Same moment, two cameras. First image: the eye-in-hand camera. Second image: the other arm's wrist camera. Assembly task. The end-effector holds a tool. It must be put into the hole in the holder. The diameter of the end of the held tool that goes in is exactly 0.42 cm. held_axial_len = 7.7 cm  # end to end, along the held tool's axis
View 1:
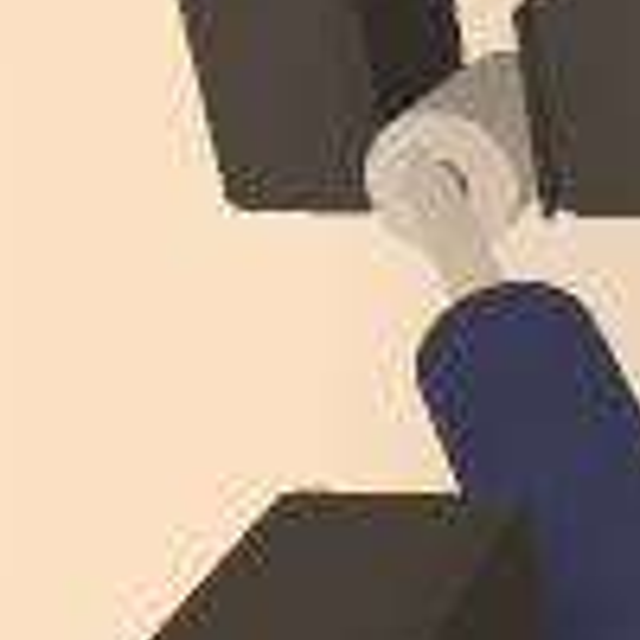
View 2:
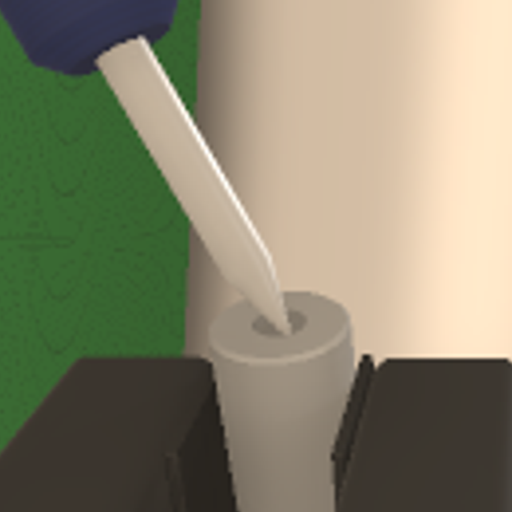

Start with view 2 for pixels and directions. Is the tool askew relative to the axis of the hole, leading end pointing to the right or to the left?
right

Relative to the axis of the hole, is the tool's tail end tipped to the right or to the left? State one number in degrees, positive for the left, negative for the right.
22.6

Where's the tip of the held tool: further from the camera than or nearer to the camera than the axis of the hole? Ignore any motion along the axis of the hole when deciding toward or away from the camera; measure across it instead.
nearer

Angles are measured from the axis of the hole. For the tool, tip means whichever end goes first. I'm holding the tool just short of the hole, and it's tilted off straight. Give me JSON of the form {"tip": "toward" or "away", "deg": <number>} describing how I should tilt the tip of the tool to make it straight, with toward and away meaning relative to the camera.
{"tip": "away", "deg": 26.3}

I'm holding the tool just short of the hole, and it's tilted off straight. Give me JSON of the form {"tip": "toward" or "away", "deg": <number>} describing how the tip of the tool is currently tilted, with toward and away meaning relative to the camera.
{"tip": "toward", "deg": 26.3}

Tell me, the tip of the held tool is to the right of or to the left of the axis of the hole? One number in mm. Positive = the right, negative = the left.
1
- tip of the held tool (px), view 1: (412, 146)
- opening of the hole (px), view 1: (440, 186)
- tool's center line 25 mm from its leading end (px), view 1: (497, 331)
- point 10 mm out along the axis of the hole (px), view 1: (398, 224)
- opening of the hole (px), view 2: (279, 322)
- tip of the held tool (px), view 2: (287, 333)
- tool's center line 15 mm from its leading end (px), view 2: (193, 174)
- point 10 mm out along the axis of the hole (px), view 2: (266, 218)
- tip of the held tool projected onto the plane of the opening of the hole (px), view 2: (288, 344)
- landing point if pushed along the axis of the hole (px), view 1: (416, 143)

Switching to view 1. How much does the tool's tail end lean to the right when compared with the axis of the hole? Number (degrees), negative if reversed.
27.9

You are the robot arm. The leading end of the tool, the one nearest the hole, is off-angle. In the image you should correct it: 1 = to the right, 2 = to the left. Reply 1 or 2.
1

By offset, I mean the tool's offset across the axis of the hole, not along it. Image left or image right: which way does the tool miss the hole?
Image left
